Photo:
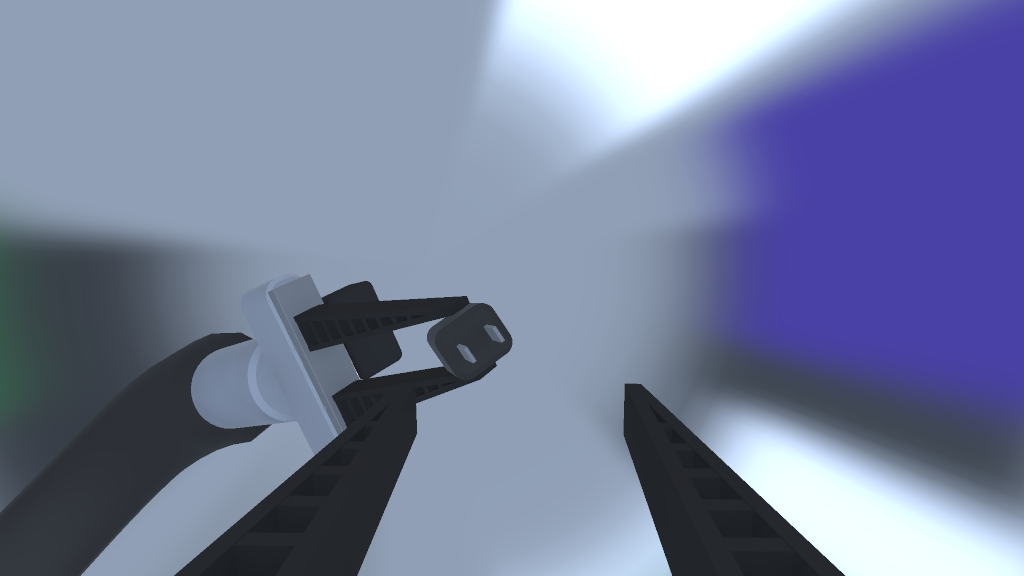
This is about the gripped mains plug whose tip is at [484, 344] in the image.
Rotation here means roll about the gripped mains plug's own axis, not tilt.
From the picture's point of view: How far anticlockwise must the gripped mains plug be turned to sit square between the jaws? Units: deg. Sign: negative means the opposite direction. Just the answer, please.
-10
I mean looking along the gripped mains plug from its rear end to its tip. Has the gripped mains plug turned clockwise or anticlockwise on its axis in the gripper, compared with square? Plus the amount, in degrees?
clockwise, 10 degrees
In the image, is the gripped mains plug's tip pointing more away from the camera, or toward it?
toward
